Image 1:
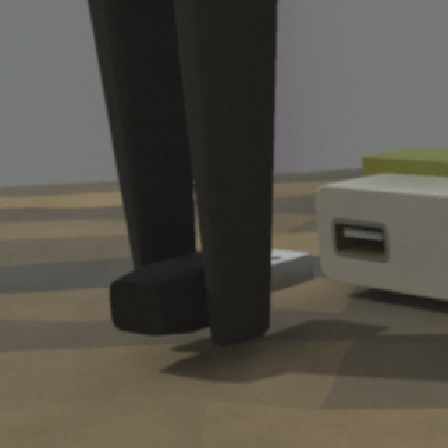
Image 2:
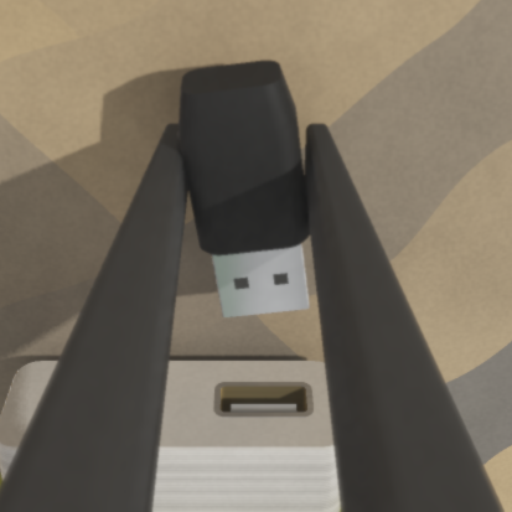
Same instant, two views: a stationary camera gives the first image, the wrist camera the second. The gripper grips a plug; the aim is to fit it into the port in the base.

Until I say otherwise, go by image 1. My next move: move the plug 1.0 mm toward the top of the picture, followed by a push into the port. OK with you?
No. Swing the plug's rear end 7 degrees further from the camera, pivoting on its tip. Then make that move, and push it straight in.
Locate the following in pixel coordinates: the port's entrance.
x=359, y=239
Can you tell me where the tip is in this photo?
x=287, y=263
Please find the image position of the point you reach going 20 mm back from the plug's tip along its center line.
x=203, y=288
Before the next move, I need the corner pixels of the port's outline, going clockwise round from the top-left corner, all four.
x=334, y=222, x=383, y=228, x=386, y=258, x=336, y=251
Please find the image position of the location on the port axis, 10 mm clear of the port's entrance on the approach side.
x=317, y=250
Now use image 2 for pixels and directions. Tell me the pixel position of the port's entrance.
x=263, y=399
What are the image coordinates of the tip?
x=266, y=304
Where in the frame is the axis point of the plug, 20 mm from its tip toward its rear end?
x=246, y=180
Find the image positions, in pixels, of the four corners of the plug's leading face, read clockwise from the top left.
x=223, y=298, x=307, y=289, x=310, y=310, x=222, y=319
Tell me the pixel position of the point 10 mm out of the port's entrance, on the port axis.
x=264, y=346
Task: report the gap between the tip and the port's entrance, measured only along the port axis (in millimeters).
16.7 mm
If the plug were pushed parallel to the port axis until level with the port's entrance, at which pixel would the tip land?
x=264, y=393
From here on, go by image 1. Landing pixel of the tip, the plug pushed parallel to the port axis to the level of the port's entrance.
x=359, y=246
